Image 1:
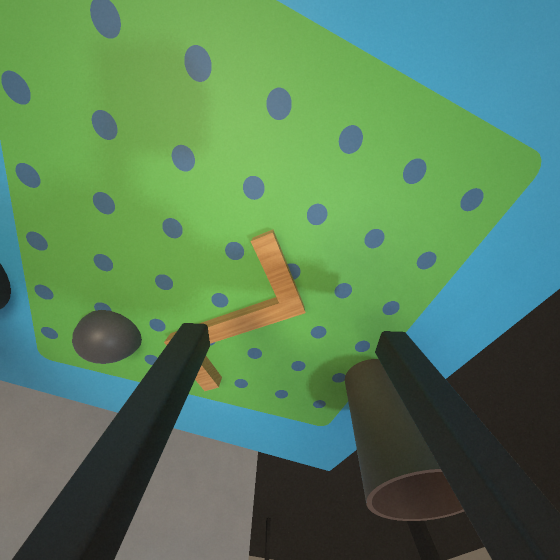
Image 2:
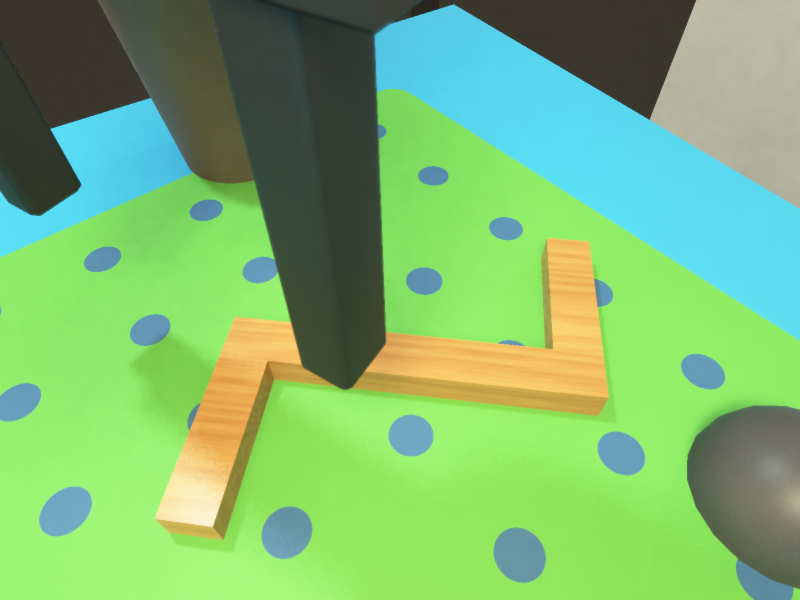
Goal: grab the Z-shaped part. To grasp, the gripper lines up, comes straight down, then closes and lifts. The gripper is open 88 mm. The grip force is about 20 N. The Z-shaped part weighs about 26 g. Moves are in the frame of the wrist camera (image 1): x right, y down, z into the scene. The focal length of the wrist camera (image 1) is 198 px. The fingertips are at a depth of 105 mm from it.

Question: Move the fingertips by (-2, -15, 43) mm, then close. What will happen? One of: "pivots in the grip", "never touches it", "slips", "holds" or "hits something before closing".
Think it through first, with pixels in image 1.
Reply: Open fingertips: (227, 297) and (344, 302)
Their height above the table: 16 mm
Way in: clear.
Between the pads: nothing. They close 4 mm short of it.
Answer: never touches it
